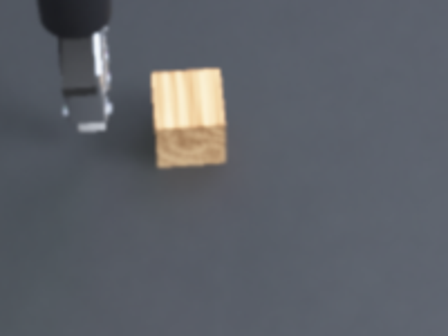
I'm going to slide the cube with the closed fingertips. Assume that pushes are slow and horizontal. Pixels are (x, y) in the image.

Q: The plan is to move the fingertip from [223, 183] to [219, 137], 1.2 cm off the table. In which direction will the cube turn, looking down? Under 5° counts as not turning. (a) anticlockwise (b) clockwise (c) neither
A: a
